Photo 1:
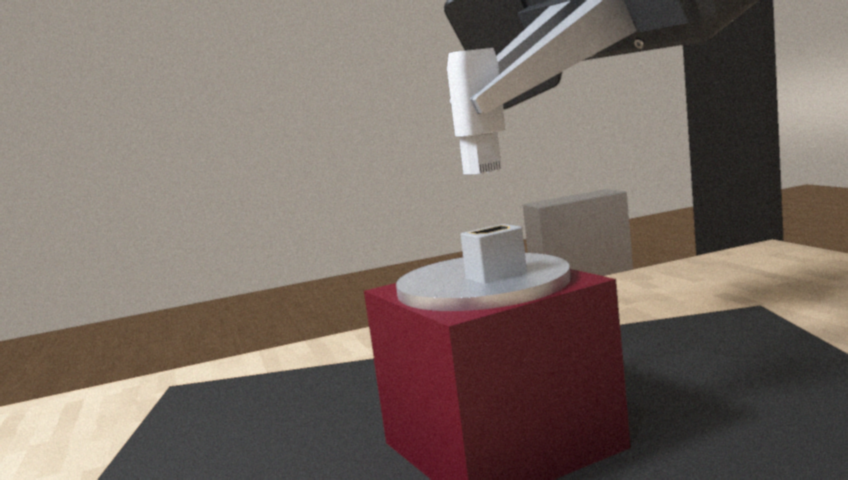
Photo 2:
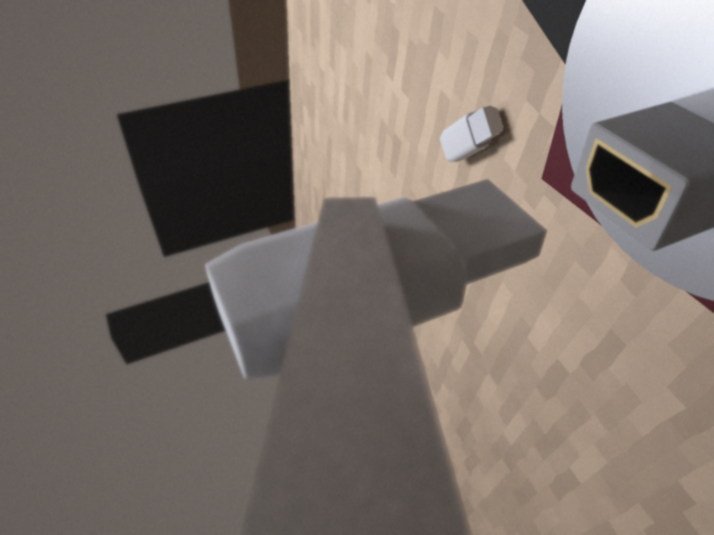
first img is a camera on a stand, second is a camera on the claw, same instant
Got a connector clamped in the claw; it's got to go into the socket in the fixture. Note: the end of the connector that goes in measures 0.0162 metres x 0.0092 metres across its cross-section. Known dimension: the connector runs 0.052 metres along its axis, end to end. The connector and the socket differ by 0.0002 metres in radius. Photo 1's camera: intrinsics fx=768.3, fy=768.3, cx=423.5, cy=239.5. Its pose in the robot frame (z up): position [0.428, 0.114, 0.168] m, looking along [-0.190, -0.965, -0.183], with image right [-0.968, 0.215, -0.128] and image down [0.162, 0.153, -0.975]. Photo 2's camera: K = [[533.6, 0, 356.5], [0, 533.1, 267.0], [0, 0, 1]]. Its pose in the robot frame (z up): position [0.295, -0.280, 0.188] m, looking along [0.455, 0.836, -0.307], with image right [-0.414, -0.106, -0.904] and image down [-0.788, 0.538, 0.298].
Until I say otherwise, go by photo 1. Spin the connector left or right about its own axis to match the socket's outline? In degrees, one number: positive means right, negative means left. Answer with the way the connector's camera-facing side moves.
0.0

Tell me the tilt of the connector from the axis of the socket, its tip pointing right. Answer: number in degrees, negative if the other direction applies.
0.0

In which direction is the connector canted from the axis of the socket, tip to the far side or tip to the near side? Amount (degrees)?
0.1° to the near side

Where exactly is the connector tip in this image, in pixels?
[485, 171]

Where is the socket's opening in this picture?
[491, 230]

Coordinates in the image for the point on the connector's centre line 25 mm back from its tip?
[478, 114]

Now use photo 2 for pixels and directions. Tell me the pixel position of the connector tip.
[511, 223]

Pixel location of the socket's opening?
[621, 186]

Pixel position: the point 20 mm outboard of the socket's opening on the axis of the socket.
[538, 213]

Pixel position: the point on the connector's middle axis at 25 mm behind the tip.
[386, 265]

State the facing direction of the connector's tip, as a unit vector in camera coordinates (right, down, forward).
[0.90, -0.30, 0.31]

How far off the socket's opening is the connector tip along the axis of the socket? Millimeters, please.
26.0 mm

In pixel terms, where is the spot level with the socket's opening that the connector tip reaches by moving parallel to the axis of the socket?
[622, 186]

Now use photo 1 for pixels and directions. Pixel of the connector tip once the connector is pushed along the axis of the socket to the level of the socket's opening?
[491, 229]

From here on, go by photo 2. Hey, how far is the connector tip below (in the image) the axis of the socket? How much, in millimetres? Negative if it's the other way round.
0.2
